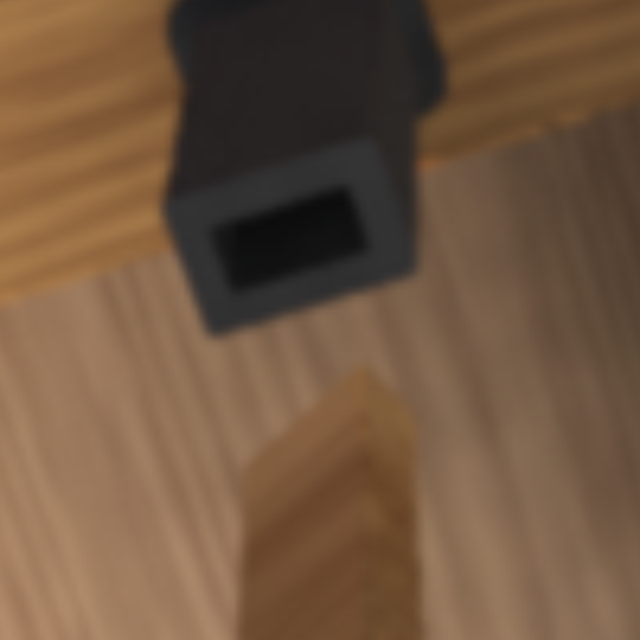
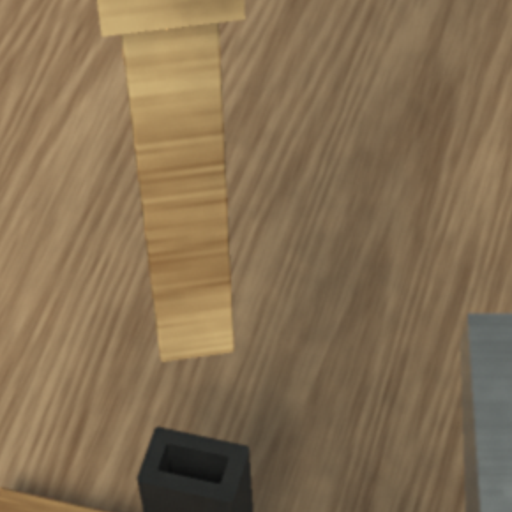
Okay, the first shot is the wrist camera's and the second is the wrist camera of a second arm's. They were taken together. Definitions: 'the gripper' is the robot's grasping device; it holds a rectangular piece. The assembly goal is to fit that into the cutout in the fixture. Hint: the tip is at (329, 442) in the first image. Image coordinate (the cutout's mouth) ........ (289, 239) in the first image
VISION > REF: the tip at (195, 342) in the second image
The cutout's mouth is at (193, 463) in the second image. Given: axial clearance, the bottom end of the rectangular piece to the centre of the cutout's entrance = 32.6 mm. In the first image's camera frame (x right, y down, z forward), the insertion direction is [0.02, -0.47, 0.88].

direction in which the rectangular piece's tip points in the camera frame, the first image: [0.00, -0.47, 0.88]
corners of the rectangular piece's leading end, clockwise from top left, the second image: (156, 332), (229, 322), (234, 351), (160, 362)

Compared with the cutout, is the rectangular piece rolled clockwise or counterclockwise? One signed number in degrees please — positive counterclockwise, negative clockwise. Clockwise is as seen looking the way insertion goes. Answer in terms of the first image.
24.1

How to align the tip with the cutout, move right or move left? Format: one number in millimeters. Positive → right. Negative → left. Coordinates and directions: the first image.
-3.2

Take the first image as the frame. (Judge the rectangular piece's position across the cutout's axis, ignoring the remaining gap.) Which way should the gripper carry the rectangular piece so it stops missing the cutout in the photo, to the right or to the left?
It should carry it to the left.
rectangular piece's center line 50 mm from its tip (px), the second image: (170, 43)
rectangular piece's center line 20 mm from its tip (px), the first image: (328, 591)
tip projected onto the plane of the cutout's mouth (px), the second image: (210, 476)
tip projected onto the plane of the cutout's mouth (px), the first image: (341, 246)

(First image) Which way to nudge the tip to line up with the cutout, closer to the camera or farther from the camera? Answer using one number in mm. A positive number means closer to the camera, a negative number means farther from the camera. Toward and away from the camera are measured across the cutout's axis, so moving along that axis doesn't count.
0.2
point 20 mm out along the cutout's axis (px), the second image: (183, 384)

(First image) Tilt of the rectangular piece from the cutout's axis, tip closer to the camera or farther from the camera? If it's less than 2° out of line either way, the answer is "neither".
neither
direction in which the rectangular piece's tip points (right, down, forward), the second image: [0.00, 0.52, 0.86]

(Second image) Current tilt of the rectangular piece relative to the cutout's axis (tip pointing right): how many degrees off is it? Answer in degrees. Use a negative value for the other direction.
-0.8

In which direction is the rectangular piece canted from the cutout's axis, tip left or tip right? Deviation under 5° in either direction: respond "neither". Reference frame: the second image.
neither
